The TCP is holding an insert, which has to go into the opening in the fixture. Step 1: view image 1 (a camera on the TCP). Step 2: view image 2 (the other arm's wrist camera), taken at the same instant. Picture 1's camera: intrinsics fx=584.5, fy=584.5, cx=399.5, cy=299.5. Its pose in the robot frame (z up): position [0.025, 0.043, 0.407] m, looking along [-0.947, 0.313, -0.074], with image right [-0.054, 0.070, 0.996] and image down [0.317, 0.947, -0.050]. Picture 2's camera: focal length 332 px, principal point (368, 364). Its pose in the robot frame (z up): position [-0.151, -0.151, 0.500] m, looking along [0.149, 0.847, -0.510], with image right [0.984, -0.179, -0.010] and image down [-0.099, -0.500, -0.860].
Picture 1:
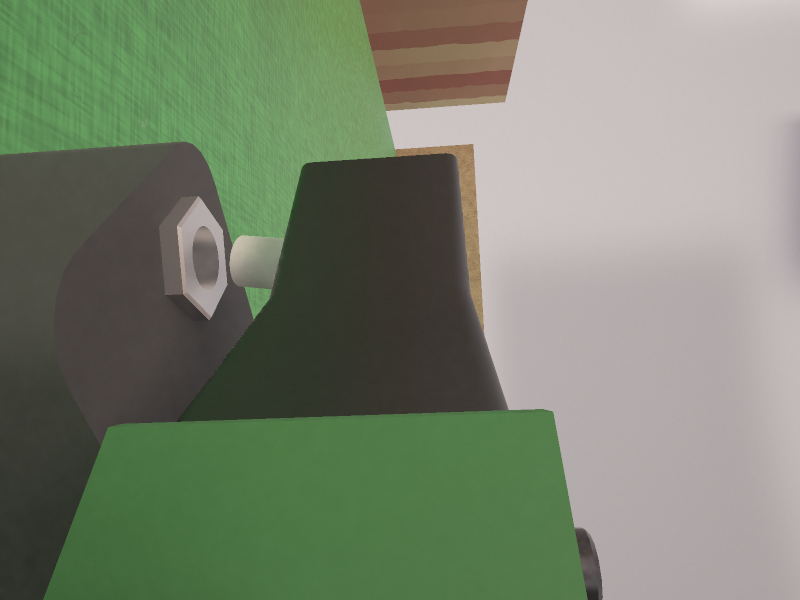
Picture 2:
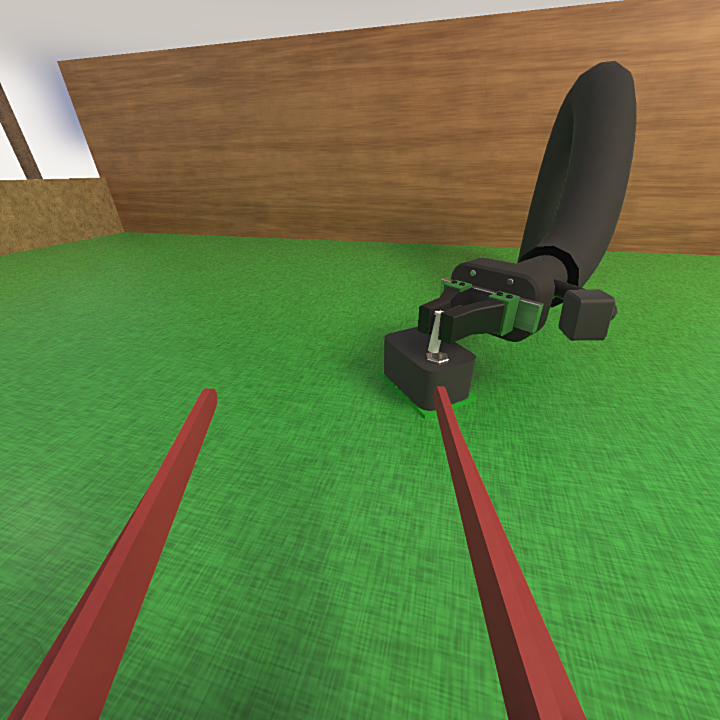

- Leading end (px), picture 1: (242, 261)
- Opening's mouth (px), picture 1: (206, 258)
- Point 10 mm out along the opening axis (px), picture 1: (271, 254)
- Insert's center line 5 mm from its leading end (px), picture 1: (272, 263)
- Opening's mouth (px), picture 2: (437, 356)
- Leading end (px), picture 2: (433, 351)
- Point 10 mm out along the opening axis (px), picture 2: (438, 344)
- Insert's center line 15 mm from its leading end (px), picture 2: (437, 332)
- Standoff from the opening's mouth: 4 mm
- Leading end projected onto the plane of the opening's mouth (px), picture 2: (432, 355)
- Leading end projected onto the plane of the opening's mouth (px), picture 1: (215, 262)
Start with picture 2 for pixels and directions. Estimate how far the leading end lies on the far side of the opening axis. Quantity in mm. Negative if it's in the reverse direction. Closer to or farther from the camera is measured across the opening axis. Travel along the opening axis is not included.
0
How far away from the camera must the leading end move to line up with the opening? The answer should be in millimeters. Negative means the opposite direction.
0
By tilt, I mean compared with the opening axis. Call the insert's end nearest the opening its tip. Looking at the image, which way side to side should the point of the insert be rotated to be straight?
Right
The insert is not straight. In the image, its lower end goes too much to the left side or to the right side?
left
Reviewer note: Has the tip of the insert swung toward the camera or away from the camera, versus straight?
The tip has swung 9° toward the camera.
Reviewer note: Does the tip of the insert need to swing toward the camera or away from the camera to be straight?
The tip needs to swing 9° away from the camera.
